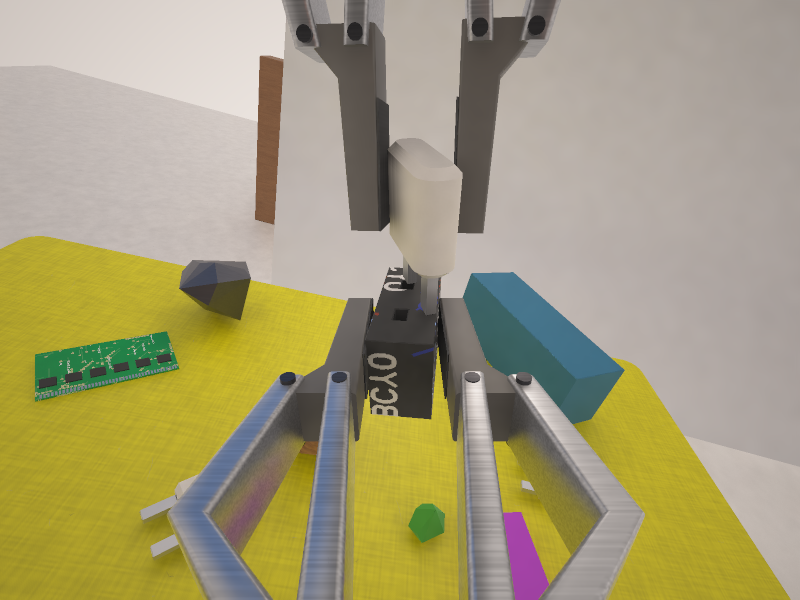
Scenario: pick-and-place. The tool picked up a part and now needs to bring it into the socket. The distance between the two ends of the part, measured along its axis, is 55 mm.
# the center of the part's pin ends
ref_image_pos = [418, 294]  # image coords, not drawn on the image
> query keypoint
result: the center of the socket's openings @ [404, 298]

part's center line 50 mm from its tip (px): [422, 167]
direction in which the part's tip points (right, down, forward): [0.00, 0.81, 0.58]
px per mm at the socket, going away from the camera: 1.4
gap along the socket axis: 0.8 mm
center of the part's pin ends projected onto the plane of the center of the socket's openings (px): [418, 296]
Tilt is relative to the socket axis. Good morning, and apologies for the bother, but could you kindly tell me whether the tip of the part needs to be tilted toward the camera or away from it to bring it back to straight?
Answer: Toward
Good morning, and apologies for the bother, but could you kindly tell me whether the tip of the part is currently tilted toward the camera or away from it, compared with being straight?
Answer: Away
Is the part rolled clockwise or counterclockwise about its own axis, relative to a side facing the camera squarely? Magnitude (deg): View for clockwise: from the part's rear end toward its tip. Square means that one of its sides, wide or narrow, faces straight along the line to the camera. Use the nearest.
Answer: counterclockwise, 20°
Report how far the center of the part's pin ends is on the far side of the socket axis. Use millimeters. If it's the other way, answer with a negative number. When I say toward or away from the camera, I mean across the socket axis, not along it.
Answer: 1.5
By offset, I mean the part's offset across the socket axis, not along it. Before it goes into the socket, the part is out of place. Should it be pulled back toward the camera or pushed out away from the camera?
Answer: Pulled back
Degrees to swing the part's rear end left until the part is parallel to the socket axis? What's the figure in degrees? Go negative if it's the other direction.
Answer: 1
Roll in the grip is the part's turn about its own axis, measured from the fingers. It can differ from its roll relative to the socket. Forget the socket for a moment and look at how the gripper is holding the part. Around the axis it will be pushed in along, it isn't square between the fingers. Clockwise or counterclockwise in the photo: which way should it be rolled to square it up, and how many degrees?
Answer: clockwise, 24 degrees
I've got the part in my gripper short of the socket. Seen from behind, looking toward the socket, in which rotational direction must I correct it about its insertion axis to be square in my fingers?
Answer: Clockwise
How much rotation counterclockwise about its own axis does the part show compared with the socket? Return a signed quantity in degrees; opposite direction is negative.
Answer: 24
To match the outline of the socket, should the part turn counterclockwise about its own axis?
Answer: no
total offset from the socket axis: 5.8 mm
